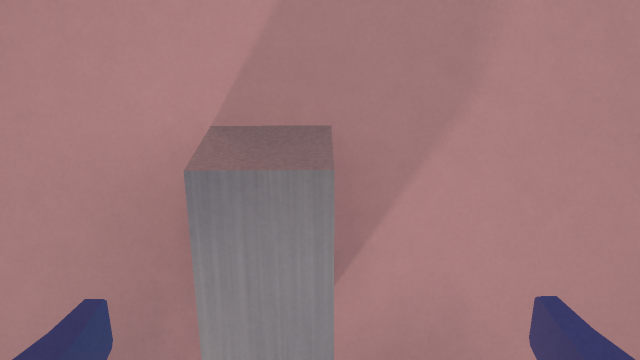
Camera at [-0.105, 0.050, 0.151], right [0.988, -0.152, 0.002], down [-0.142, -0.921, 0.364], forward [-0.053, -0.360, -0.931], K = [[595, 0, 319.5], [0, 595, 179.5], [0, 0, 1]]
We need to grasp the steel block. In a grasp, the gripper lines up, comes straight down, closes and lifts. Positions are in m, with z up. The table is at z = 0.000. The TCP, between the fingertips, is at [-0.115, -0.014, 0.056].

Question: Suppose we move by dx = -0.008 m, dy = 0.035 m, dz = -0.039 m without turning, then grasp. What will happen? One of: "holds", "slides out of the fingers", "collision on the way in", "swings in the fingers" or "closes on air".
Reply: closes on air

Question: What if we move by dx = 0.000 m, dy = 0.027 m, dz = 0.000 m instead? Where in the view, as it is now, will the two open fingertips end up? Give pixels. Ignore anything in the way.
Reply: [65, 186] and [527, 183]

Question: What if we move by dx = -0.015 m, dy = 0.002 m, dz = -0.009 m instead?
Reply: [53, 295] and [443, 292]

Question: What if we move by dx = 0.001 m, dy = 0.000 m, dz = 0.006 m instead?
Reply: [102, 341] and [547, 338]
